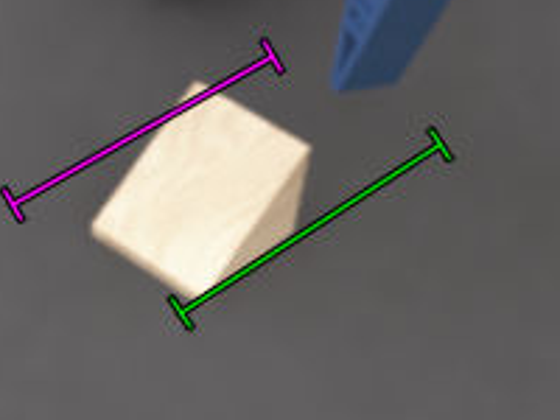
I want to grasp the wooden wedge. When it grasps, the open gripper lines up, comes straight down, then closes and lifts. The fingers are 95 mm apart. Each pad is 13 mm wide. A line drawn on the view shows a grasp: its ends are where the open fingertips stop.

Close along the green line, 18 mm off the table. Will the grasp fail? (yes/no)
yes
